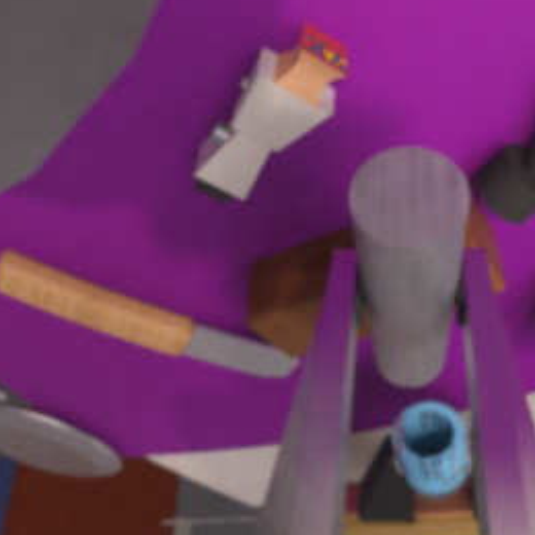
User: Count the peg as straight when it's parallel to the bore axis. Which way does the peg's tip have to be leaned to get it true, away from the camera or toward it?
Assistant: Toward
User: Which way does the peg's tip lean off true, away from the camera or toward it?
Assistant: Away
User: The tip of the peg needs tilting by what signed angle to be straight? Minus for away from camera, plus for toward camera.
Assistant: +11°
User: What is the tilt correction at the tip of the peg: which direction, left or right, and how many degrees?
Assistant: Right, 3°
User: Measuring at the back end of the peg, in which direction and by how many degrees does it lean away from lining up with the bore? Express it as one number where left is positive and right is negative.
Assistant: -3°
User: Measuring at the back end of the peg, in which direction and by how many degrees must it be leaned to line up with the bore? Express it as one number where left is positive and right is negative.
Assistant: +3°
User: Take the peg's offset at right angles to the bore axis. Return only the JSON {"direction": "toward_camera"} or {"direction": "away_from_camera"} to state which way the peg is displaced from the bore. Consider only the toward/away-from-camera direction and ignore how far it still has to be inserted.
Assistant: {"direction": "toward_camera"}
